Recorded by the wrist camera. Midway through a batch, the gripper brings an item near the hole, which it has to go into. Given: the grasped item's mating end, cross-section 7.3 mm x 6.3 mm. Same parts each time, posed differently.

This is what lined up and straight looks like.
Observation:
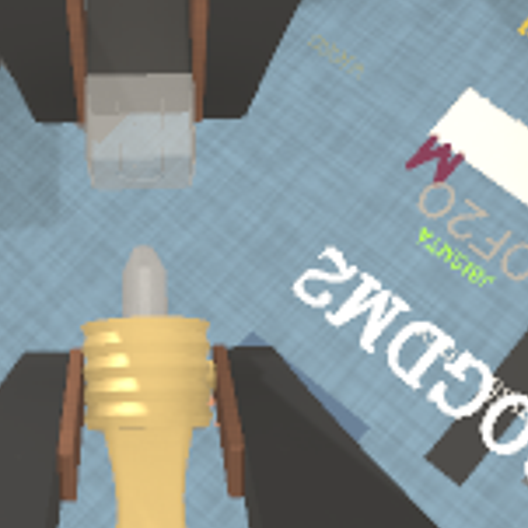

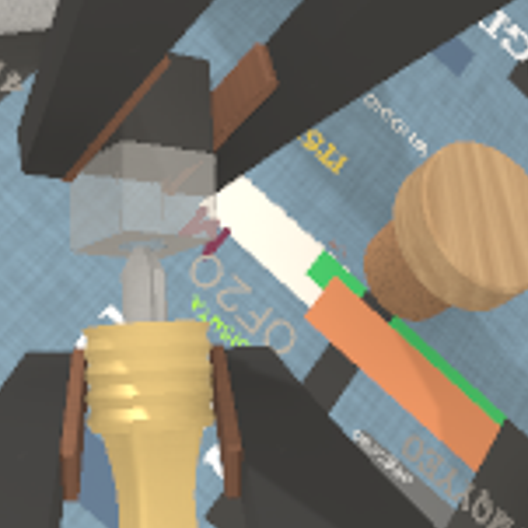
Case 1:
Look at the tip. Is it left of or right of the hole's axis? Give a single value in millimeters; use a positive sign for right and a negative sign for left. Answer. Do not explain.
0

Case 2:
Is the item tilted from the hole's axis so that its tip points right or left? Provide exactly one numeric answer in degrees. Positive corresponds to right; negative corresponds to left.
-1.7

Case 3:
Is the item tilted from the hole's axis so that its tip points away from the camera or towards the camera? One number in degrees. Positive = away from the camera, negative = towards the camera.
-3.3
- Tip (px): (141, 247)

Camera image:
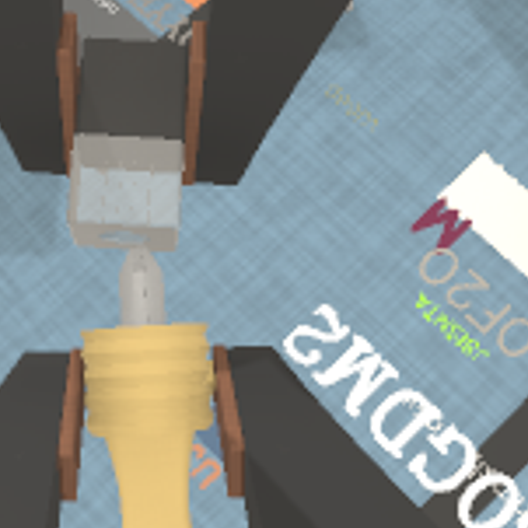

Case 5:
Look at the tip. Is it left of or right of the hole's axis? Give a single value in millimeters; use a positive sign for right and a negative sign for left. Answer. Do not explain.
2

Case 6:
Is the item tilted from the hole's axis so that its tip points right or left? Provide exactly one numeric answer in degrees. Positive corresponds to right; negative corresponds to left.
-7.6

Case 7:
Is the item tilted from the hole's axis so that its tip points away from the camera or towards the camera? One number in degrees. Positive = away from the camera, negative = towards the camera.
-5.5
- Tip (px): (138, 248)
